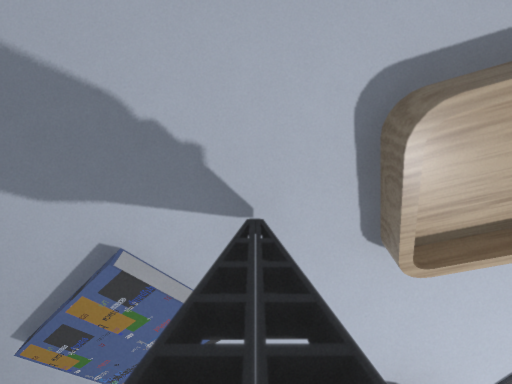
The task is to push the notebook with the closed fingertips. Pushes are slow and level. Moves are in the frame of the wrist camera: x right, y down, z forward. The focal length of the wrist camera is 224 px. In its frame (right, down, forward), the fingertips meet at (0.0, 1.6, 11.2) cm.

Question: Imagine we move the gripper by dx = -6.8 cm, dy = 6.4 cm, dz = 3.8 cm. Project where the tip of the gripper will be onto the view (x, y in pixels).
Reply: (153, 311)

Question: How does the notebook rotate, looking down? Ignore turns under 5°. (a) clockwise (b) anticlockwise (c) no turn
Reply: c

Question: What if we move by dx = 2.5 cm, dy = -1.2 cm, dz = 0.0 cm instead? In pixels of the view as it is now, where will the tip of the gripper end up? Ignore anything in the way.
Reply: (305, 199)

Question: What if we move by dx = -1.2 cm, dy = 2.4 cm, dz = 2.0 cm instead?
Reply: (235, 259)

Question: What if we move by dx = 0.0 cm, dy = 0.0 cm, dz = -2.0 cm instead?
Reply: (254, 230)

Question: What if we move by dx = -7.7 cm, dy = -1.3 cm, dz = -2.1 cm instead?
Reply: (63, 198)
